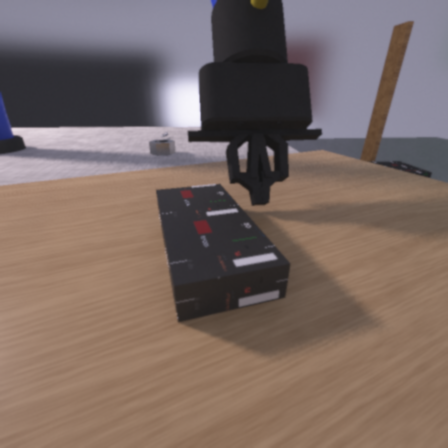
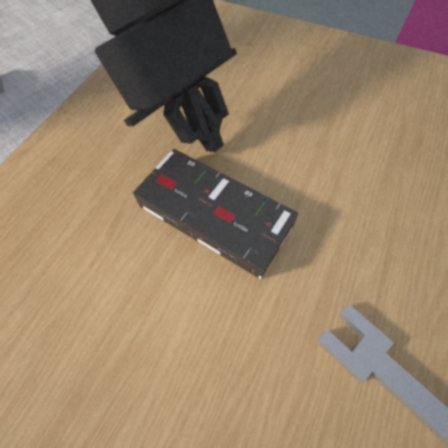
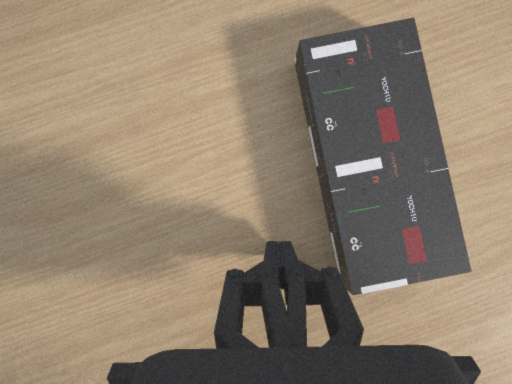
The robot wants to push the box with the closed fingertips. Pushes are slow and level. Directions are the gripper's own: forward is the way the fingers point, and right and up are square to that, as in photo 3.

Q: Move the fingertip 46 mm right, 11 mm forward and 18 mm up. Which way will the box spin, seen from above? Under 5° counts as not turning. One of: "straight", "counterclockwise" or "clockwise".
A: counterclockwise
